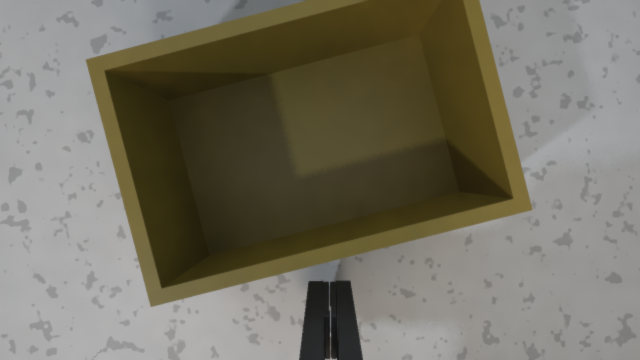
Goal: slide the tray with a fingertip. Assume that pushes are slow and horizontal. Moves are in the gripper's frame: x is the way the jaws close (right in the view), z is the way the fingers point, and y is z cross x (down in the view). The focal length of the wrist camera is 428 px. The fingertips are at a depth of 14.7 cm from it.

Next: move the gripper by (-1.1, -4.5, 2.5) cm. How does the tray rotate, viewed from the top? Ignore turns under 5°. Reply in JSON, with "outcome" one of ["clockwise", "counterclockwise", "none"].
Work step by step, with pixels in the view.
The push goes from (329, 302) to (295, 154).
In the view, it goes mostly up.
The center of mass is at (311, 142).
The push's line passes left of the center of mass.
Pushing up, left of the center of mass, turns it clockwise.
Answer: {"outcome": "clockwise"}

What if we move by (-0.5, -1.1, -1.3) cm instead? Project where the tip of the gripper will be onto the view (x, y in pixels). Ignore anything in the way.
(313, 307)

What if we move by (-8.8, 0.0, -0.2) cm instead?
(72, 311)

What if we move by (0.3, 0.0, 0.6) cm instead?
(337, 290)
